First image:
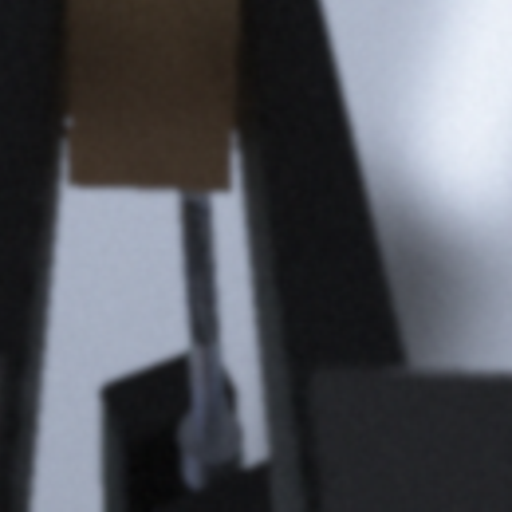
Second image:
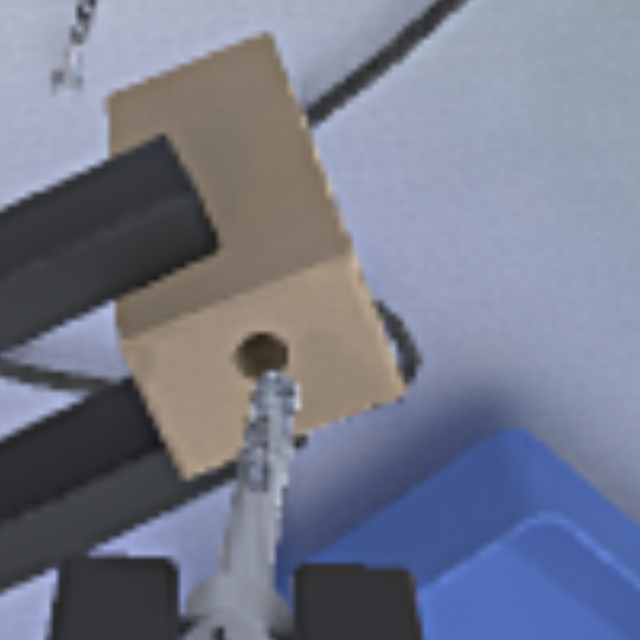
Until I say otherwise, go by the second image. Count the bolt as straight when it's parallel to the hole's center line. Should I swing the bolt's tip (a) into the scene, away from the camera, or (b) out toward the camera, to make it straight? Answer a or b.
b
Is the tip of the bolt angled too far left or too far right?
Too far right
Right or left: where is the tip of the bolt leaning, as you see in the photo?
right
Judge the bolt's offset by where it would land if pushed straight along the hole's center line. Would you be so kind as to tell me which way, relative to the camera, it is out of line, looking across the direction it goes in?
Toward the camera
